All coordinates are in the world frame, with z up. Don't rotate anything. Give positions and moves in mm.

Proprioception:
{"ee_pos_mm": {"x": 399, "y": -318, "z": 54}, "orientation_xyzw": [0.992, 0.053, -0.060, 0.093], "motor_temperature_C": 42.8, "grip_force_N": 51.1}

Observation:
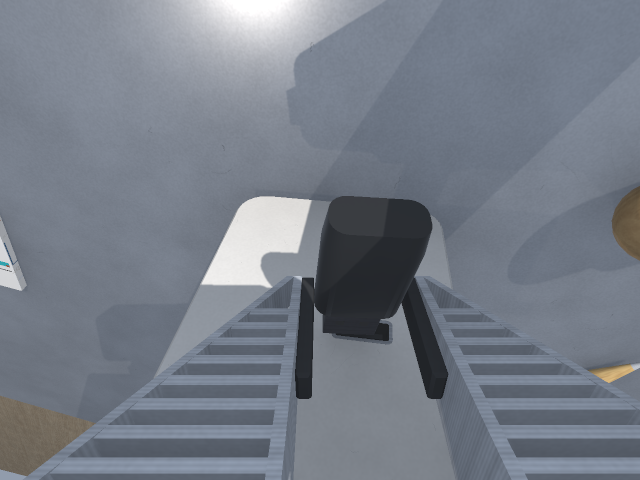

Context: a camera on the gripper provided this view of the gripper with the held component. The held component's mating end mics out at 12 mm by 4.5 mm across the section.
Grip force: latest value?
51.1 N
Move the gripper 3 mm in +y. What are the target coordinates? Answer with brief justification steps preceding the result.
Now at {"x": 399, "y": -318, "z": 54}
Move by {"x": 0, "y": 3, "z": 0}
x: 399 + 0 = 399
y: -318 + 3 = -315
z: 54 + 0 = 54
Answer: {"x": 399, "y": -315, "z": 54}
